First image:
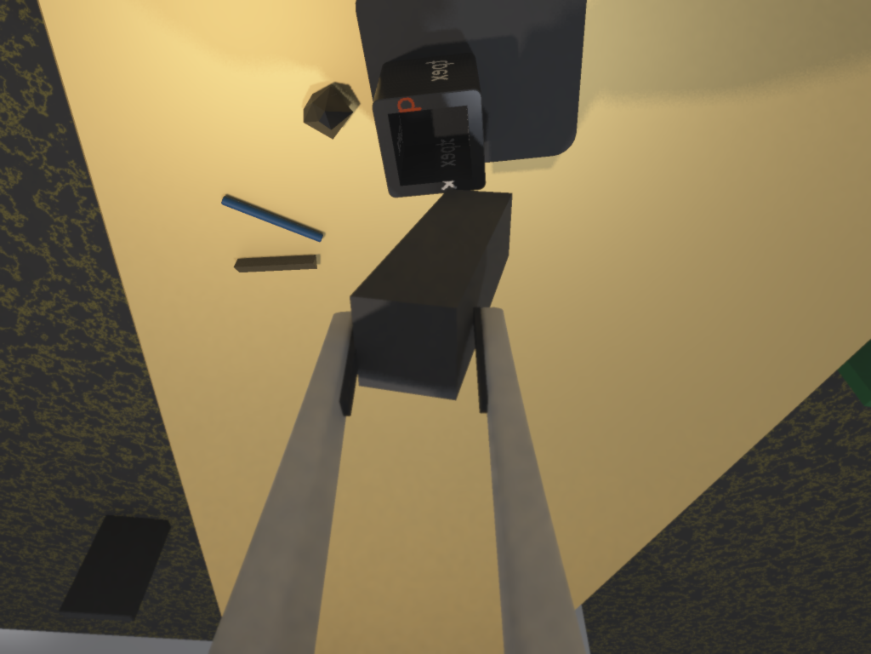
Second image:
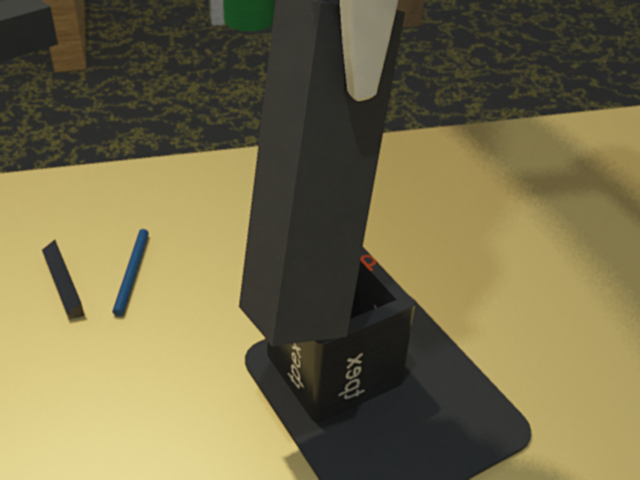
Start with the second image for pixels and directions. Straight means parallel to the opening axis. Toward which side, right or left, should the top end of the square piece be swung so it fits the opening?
left
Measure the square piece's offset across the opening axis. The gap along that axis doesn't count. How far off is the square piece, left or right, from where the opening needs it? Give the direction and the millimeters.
17 mm left
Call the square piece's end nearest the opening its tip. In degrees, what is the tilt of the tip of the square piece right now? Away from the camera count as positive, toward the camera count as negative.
-19.0°
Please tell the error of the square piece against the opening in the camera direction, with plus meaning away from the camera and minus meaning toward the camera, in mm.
-31 mm
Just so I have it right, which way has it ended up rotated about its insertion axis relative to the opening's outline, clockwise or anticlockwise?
Clockwise
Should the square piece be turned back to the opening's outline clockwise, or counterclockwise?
counterclockwise
